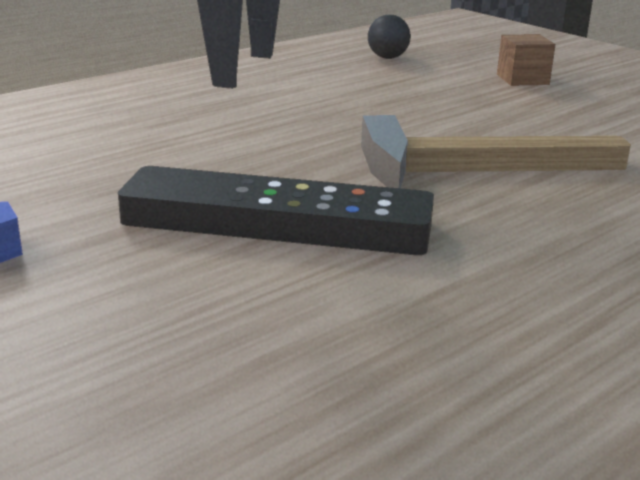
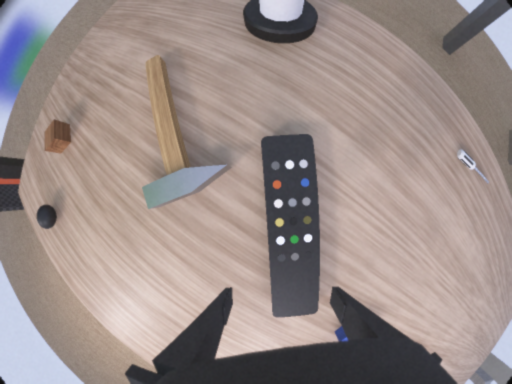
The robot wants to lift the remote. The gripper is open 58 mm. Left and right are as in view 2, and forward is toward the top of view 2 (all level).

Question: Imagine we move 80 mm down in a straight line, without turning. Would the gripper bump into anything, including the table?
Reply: Yes.
